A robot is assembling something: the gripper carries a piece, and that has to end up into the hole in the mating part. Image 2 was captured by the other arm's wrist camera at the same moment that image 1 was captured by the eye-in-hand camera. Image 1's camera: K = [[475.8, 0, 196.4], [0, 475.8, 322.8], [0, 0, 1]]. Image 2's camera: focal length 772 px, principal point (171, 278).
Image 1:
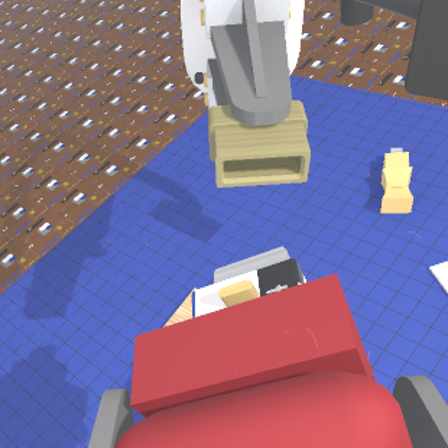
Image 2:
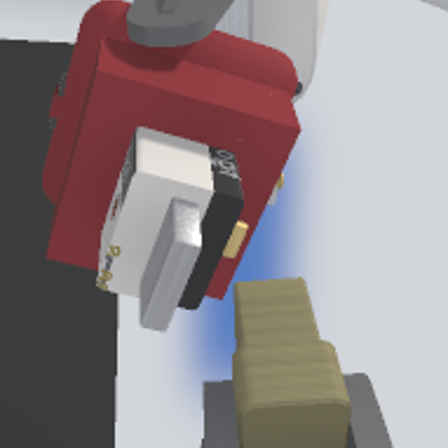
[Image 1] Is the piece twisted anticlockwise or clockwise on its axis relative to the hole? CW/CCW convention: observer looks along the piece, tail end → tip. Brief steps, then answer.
Across its tip, its midline runs from (218, 275) to (285, 252)
Matched to the hole, that would run from (215, 265) to (287, 261)
So it's rolled about 22° anticlockwise
So: anticlockwise
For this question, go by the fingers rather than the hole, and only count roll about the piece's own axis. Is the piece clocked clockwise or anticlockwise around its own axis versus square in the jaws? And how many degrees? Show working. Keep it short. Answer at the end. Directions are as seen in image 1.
Across its tip, its midline runs from (218, 275) to (285, 252)
Square in the fingers, that would run from (215, 265) to (287, 261)
So it's rolled about 22° anticlockwise
So: anticlockwise, 22°
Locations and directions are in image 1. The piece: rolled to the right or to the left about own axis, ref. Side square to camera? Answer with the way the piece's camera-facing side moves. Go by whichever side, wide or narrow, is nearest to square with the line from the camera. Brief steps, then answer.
Across its tip, its midline runs from (218, 275) to (285, 252)
Square to the camera, that would run from (215, 268) to (287, 259)
So it's rolled about 16° to the left
So: left
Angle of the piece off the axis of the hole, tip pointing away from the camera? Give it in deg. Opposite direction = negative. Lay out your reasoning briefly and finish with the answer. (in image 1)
If it were straight, the piece would be seen about 46° from end-on
It's seen about 46° from end-on
Its tail end leans 46 - 46 = 0°
So: 0
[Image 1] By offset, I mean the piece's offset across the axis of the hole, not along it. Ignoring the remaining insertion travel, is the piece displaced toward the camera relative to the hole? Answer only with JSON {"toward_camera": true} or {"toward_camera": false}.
{"toward_camera": false}
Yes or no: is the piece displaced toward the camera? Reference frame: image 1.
No
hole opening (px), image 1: (262, 170)
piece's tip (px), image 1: (251, 263)
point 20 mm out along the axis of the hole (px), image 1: (269, 214)
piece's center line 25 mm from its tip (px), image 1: (259, 333)
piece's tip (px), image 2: (169, 288)
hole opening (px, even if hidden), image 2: (269, 347)
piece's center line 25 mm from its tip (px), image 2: (167, 214)
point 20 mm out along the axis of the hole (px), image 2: (255, 270)
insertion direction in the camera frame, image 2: [0.02, 0.61, -0.79]
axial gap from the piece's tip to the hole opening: 22.6 mm
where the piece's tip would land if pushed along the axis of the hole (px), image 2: (172, 376)
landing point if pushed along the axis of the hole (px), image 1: (245, 212)
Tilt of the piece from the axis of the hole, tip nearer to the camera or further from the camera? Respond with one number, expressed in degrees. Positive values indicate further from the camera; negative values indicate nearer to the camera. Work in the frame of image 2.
0
